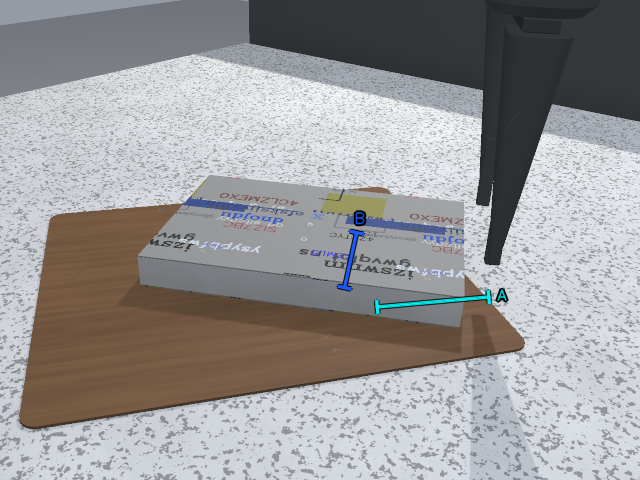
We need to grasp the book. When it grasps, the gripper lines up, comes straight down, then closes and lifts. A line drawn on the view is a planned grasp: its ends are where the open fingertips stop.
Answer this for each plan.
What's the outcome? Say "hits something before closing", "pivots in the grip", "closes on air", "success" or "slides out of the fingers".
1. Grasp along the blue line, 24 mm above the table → closes on air
